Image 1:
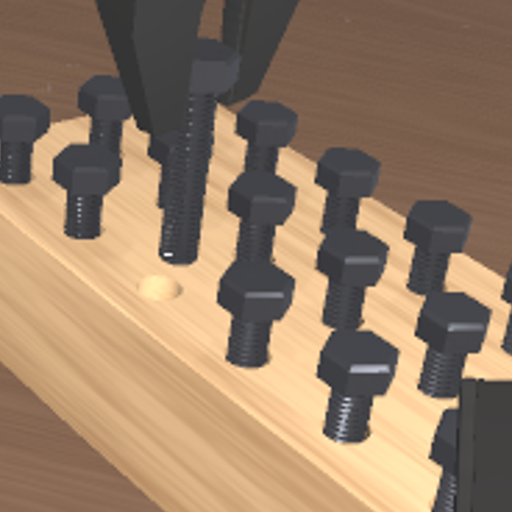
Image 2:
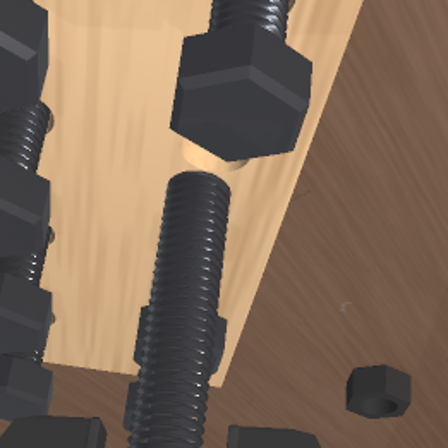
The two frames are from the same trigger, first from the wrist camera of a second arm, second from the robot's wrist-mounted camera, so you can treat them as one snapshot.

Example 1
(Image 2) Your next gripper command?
Shift the gripped bolt 1.4 mm right and 2.8 mm farther from the camera. Then guide it straight in.
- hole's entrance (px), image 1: x=159, y=288
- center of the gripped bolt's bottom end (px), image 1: x=177, y=256
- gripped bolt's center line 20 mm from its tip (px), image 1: x=188, y=166
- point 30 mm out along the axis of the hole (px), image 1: x=174, y=154
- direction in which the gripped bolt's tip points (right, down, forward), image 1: [-0.16, 0.88, 0.45]
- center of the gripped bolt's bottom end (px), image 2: x=199, y=188
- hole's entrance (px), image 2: x=215, y=150
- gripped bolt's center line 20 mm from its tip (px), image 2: x=179, y=334
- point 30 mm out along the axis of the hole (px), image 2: x=189, y=360
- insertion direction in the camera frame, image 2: [0.07, -0.87, 0.48]
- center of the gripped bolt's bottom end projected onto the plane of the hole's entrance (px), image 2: x=206, y=134
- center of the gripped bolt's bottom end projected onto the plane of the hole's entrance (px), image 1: x=173, y=292
